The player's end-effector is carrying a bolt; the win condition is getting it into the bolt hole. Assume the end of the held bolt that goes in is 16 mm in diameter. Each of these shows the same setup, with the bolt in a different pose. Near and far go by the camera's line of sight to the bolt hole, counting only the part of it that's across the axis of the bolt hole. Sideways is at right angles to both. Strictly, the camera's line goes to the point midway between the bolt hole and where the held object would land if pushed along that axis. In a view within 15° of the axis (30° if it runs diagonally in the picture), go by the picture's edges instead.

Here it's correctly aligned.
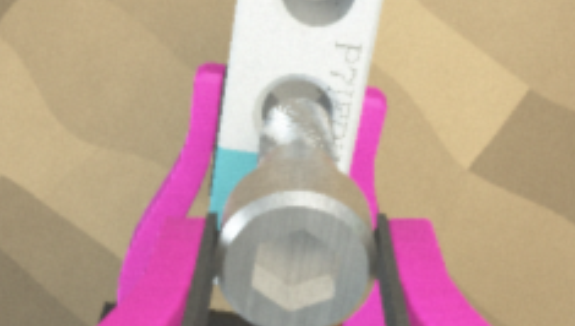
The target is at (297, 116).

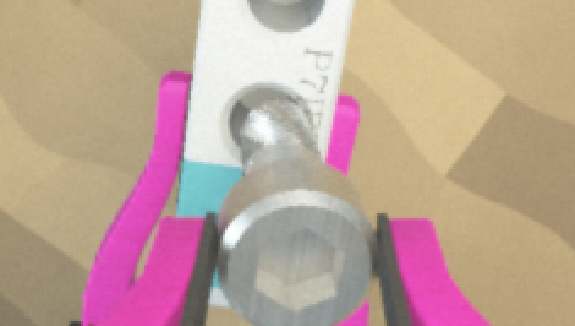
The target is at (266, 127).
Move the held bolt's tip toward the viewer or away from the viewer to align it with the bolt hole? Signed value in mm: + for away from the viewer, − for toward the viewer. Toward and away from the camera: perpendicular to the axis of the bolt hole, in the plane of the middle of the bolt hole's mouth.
-1.0

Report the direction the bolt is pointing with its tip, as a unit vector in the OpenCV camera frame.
[-0.08, -0.34, 0.94]

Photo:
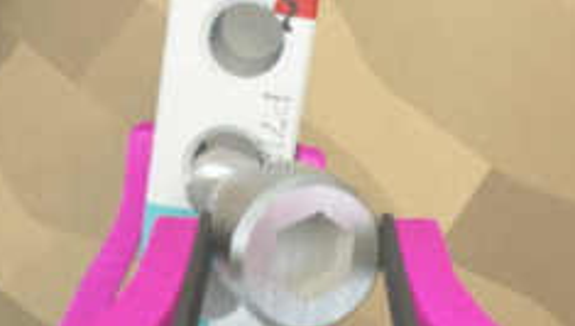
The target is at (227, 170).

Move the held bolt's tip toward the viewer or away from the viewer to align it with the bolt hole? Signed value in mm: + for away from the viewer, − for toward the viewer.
-1.8

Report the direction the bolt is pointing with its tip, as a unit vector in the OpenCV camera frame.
[-0.33, -0.11, 0.94]

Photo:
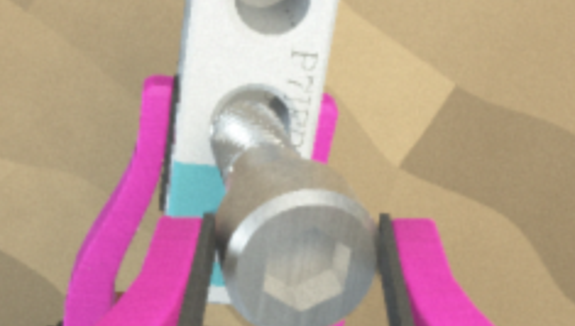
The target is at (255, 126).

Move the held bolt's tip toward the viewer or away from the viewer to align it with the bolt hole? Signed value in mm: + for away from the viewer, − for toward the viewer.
1.4

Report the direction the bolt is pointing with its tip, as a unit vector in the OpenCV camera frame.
[-0.22, -0.33, 0.92]

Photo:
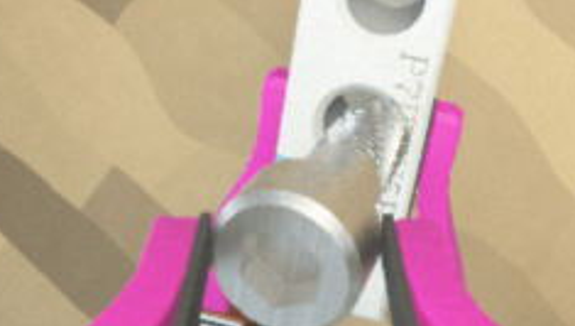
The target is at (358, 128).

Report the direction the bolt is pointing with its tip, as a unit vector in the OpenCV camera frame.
[0.33, -0.34, 0.88]

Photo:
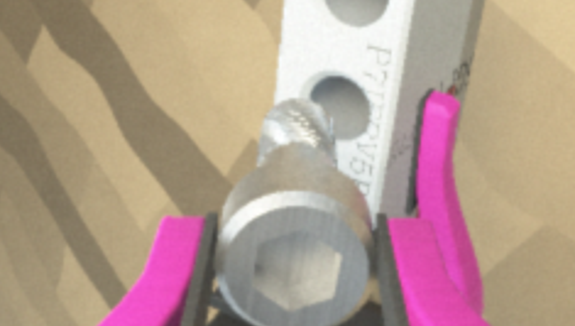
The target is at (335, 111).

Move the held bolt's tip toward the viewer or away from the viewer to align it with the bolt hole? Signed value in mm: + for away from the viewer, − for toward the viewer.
1.2

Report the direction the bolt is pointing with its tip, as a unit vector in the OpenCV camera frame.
[0.01, -0.35, 0.94]

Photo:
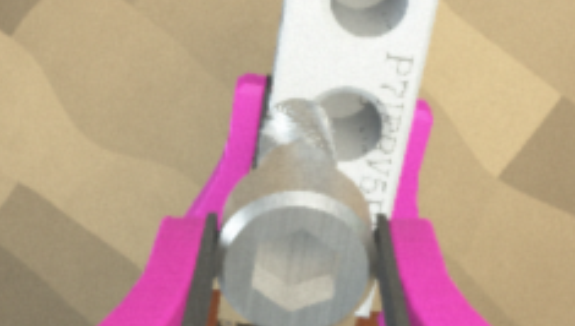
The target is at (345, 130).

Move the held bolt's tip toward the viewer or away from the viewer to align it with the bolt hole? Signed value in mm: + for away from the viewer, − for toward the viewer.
1.4

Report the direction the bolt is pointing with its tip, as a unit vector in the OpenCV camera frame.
[0.01, -0.35, 0.94]

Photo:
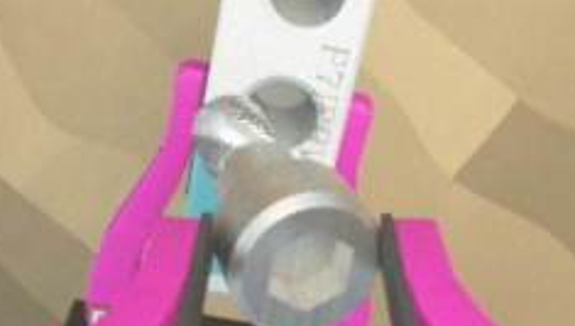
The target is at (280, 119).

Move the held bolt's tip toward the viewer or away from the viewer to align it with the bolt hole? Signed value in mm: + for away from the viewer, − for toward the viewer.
-1.7

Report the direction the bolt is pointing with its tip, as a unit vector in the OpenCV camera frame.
[-0.29, -0.36, 0.89]
